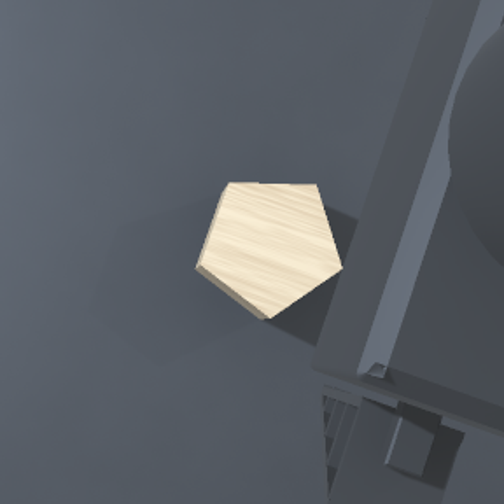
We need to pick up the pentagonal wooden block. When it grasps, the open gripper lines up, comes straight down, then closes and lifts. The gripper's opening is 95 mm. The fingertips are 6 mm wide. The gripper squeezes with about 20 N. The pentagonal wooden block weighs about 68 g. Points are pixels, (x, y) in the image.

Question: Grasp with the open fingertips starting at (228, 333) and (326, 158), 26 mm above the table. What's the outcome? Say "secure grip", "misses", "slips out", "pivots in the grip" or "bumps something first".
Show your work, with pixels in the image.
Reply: Way in: clear.
The fingers overlap it by 15 mm from their tips.
Width at the pads: 62 mm
Once gripped, the pads press on it head-on.
Weight: about 68 g
Center of mass: (266, 246), 5 mm horizontally from the middle of where it's gripped
The pads can hold that.
Answer: secure grip
